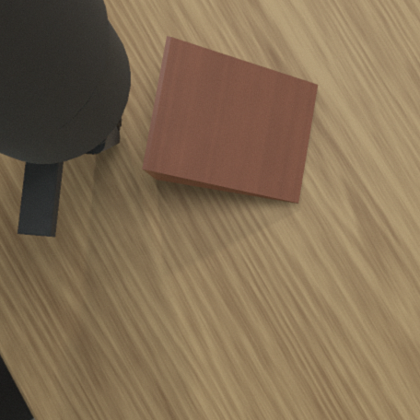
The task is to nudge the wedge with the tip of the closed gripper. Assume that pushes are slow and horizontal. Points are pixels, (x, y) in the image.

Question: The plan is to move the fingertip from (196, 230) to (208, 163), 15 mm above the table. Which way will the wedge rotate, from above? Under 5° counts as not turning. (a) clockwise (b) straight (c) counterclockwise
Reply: b
